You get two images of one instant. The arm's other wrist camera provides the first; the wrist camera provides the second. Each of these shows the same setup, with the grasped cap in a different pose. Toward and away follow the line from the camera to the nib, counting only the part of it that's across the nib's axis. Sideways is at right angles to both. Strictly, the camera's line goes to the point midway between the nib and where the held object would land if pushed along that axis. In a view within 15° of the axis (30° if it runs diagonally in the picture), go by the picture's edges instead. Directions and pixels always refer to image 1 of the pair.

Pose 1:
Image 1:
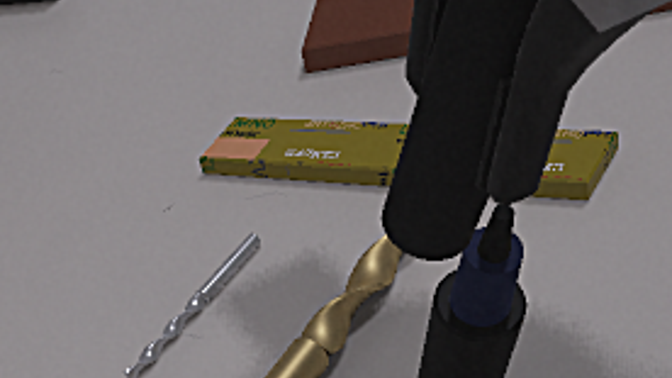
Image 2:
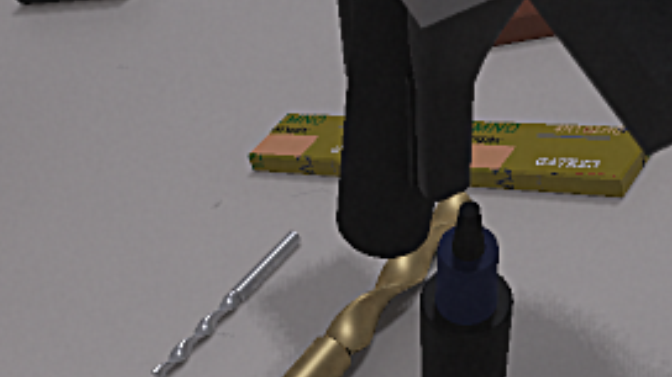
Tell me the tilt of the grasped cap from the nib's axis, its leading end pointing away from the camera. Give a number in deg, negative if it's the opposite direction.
-4
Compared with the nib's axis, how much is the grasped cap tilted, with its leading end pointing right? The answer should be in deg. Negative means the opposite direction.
-7

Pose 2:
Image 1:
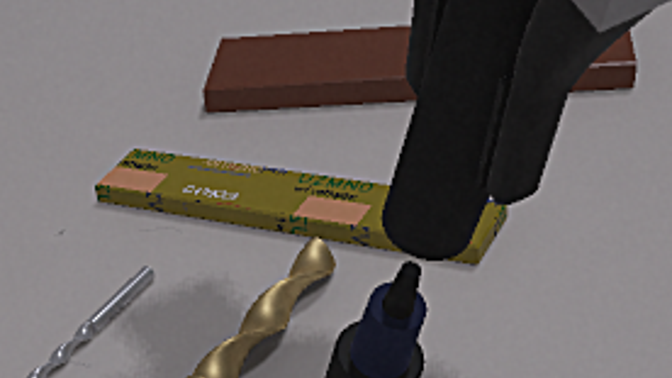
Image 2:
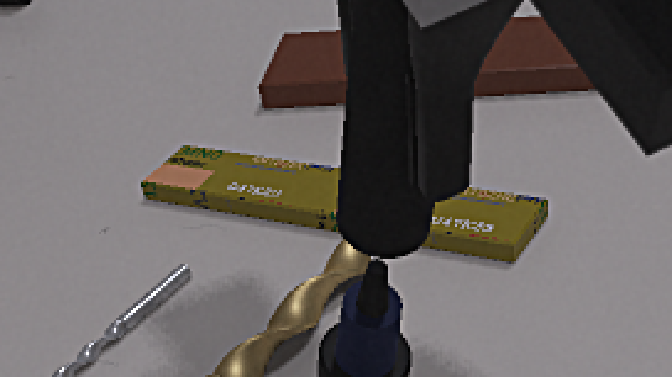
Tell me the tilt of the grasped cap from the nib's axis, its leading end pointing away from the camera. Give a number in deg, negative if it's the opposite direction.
0
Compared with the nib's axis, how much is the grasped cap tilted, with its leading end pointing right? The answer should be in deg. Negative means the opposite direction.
0

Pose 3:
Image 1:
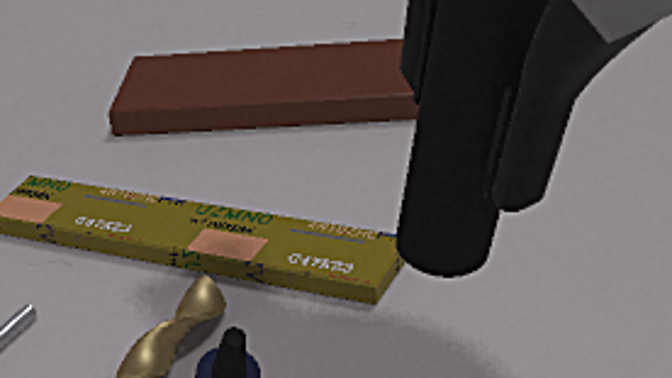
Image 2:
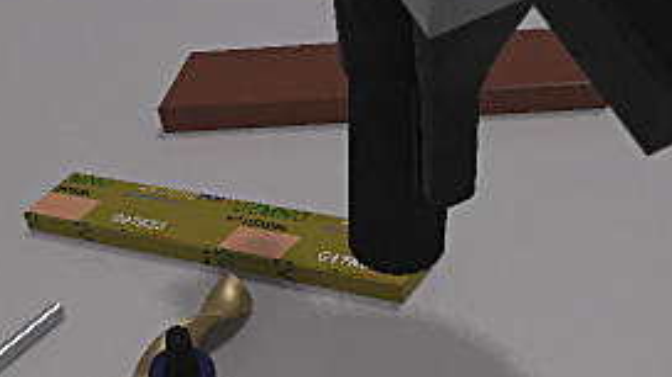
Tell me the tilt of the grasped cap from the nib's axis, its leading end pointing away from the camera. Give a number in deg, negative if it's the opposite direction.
-8
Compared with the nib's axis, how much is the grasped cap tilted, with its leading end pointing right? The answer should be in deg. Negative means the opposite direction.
6

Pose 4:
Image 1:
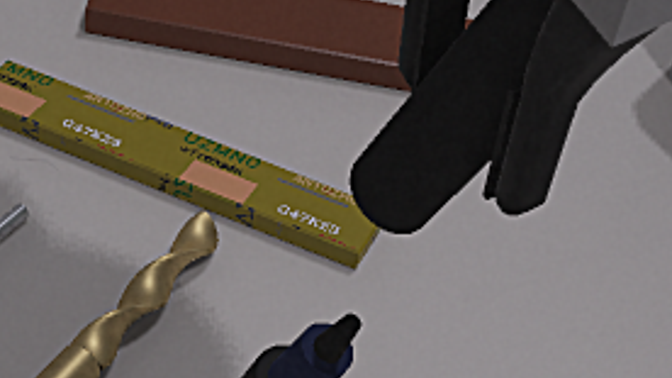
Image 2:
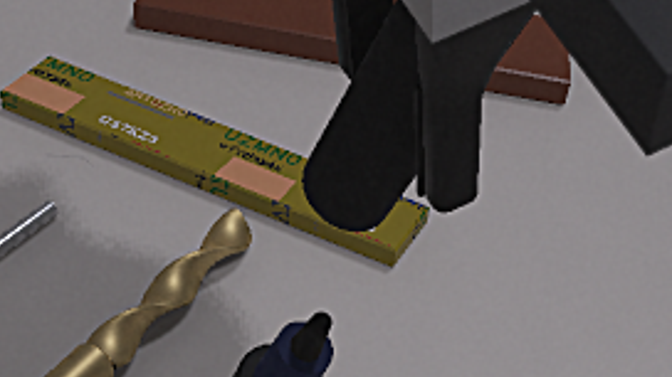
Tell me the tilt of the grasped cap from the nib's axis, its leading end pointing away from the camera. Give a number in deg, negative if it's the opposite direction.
2
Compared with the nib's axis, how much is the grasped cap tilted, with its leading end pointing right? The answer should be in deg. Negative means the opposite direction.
-3

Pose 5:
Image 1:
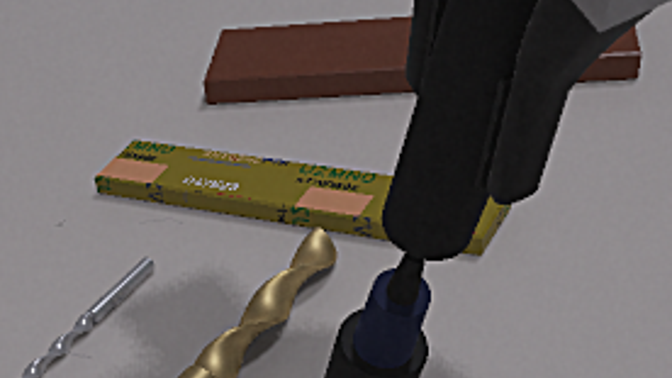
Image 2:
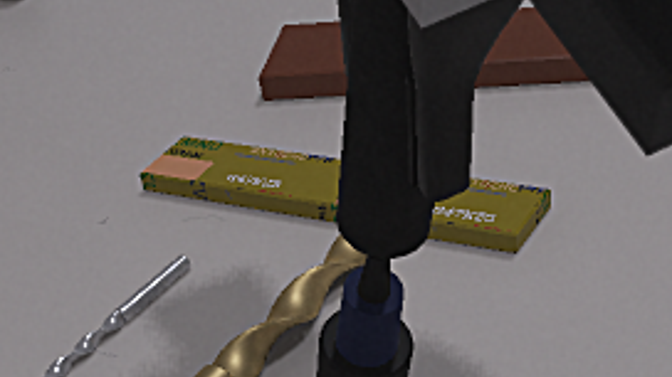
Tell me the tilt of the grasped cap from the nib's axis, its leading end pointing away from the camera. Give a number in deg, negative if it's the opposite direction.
0
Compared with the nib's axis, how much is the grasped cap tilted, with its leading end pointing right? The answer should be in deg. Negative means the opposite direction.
0

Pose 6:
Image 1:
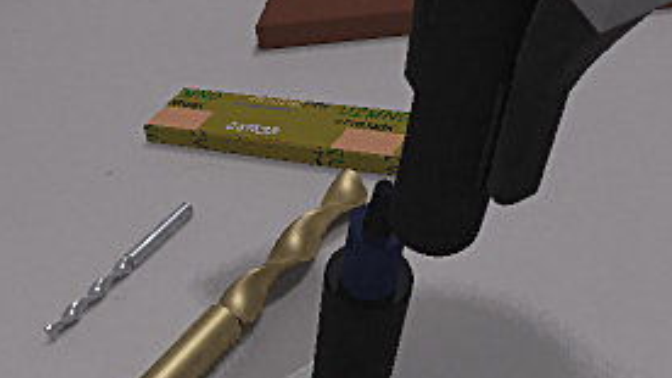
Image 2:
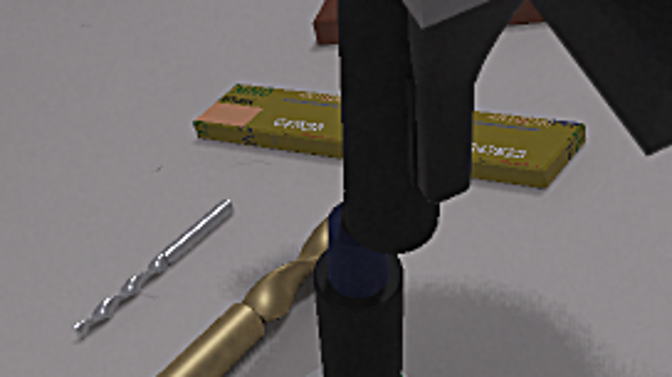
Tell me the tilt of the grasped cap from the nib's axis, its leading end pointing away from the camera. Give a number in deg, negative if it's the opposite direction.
1
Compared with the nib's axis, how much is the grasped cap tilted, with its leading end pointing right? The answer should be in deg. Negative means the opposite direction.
-1
